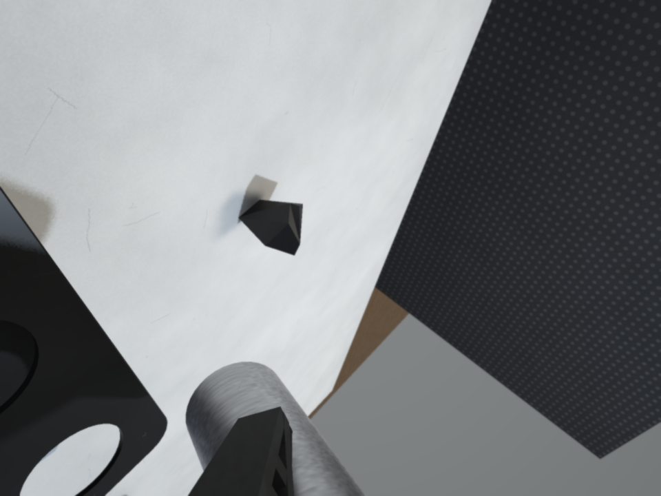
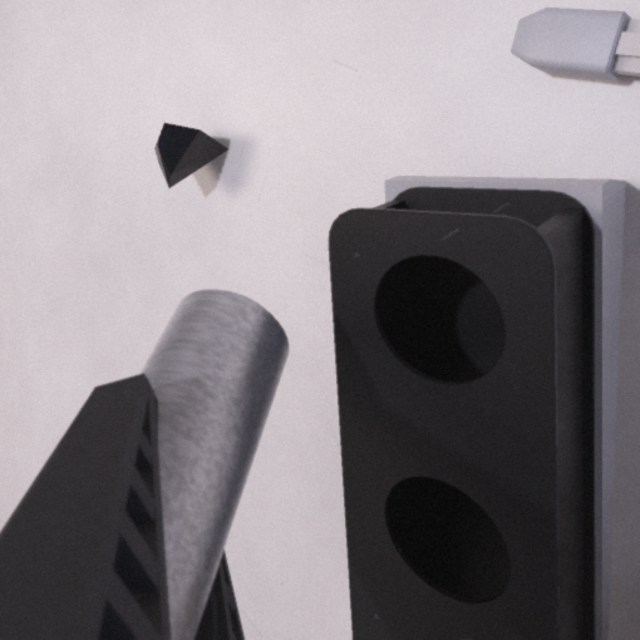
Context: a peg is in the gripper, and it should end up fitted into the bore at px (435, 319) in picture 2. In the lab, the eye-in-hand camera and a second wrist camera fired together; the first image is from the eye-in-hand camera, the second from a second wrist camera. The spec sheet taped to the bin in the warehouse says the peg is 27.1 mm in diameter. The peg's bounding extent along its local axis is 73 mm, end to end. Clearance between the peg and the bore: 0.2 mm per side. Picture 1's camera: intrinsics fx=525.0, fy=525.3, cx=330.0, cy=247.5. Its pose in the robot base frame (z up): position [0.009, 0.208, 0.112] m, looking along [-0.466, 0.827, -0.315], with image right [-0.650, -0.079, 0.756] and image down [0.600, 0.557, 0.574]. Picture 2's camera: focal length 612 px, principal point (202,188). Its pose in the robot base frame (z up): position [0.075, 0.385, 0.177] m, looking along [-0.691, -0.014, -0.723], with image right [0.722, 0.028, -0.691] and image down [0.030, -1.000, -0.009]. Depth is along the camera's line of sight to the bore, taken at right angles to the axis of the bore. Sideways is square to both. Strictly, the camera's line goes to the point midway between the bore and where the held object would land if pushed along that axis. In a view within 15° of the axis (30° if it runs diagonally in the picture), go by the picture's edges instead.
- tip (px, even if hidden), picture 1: (234,402)
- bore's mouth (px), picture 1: (75,469)
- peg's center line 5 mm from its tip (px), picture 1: (240,413)
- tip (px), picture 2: (233,327)
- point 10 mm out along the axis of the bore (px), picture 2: (413,335)
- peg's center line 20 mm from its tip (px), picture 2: (201,399)
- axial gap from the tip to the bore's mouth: 20.0 mm
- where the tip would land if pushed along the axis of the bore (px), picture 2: (285,302)
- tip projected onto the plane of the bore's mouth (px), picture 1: (187,361)

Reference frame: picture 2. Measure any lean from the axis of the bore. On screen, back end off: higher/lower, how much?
Lower, 30°

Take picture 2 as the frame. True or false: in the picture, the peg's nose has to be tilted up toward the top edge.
False

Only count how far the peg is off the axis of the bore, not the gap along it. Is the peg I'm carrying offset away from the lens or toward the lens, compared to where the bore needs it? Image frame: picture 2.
It's offset away from the lens.

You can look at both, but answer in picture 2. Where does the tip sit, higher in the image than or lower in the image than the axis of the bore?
higher

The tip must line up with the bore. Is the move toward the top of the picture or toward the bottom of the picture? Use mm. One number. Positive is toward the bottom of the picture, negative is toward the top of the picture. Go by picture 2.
19.7

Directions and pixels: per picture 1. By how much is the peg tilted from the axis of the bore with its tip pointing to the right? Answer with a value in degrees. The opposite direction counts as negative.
15

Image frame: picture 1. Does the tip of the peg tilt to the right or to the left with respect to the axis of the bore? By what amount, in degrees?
15° right
